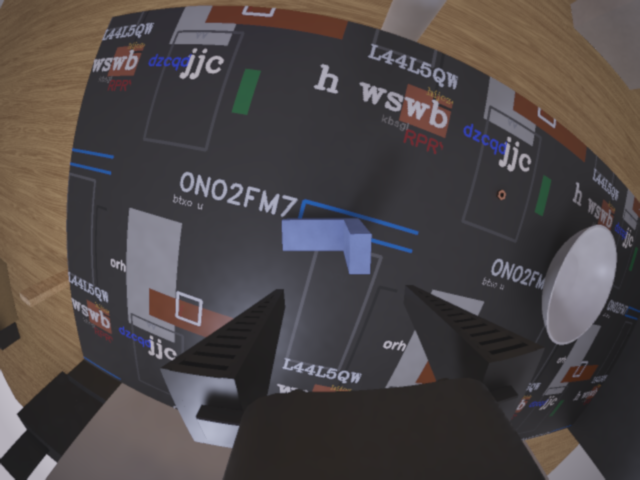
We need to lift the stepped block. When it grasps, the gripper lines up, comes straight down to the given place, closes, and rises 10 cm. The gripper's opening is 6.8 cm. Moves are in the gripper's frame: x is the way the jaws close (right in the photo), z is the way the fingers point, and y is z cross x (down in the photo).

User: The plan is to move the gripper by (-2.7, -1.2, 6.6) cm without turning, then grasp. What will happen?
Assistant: A finger hits the stepped block on the way in.

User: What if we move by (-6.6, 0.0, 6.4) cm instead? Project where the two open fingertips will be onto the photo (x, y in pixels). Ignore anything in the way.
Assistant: (217, 263) and (298, 263)

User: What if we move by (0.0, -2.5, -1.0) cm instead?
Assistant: (278, 261) and (413, 257)

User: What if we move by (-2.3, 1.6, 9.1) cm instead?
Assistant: (274, 270) and (349, 268)

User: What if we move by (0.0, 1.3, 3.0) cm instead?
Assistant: (292, 296) and (391, 293)
